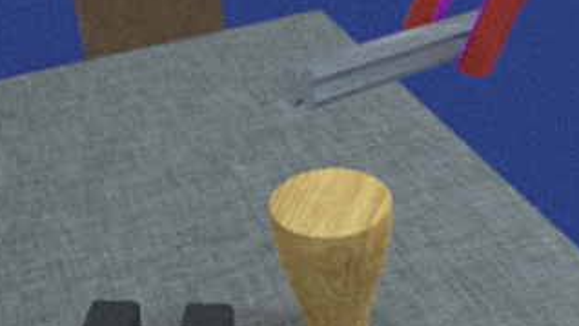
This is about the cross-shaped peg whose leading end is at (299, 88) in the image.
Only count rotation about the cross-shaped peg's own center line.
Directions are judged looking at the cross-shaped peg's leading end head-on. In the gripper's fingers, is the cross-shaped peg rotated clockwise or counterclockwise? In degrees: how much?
22° clockwise

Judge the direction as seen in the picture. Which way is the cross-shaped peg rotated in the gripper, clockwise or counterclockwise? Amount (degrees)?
22° clockwise

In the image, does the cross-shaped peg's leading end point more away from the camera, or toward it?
Toward
